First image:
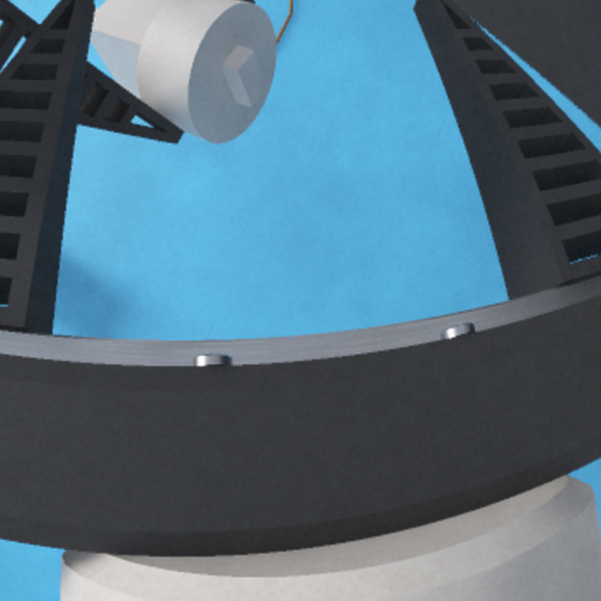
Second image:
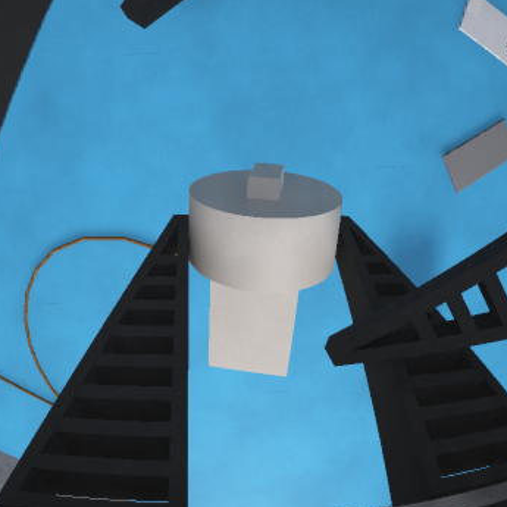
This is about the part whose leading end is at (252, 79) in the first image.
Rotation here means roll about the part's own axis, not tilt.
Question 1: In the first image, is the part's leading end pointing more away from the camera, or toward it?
Toward

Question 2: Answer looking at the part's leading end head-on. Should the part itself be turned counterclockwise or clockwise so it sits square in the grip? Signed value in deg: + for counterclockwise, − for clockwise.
14.4
